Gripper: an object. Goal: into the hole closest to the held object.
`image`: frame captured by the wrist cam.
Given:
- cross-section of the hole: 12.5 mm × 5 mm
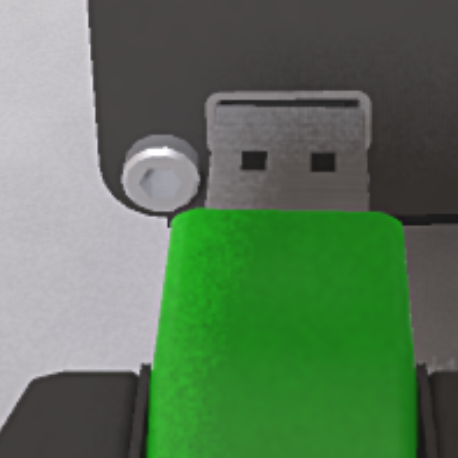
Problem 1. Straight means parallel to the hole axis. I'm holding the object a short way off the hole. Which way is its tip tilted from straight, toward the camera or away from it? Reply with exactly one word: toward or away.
toward

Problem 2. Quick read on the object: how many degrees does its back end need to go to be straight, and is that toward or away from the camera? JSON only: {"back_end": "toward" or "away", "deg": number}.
{"back_end": "toward", "deg": 5}

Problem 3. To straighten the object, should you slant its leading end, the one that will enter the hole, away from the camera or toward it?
away

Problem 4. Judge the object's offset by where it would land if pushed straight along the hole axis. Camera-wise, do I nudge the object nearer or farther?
farther

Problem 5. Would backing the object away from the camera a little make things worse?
No
